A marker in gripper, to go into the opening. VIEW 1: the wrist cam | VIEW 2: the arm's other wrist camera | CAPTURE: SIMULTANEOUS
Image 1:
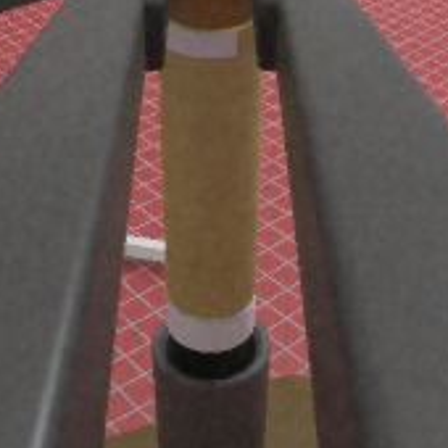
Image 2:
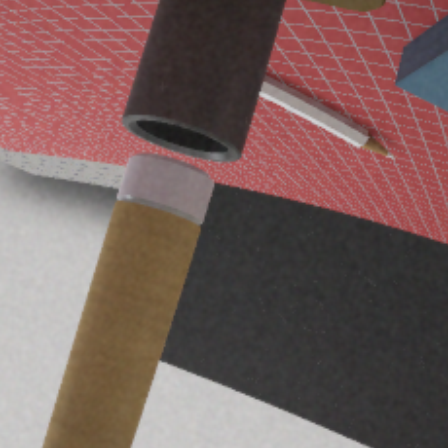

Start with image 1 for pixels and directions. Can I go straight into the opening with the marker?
Yes. It's lined up and straight, so slide it straight in.
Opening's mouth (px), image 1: [211, 343]
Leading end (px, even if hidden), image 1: [210, 325]
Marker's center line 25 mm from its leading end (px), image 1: [210, 219]
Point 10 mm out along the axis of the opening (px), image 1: [211, 305]
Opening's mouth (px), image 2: [180, 140]
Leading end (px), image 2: [173, 166]
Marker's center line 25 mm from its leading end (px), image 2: [132, 300]
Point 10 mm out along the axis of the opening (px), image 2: [164, 192]
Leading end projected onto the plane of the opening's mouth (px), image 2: [181, 140]
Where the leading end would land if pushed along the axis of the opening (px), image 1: [210, 343]
